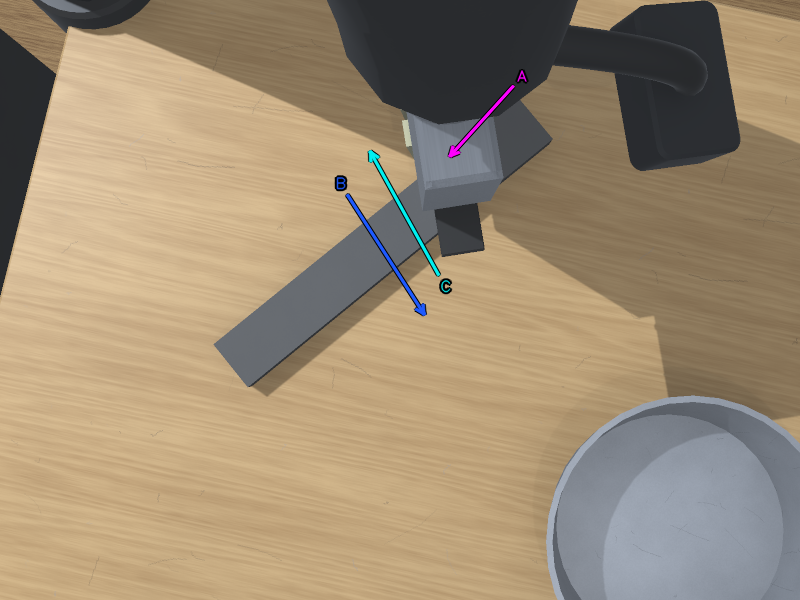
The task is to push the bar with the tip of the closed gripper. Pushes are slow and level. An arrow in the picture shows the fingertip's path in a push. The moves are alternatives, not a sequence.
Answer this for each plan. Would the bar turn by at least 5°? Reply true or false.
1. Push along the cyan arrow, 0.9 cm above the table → true
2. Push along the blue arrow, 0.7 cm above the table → true
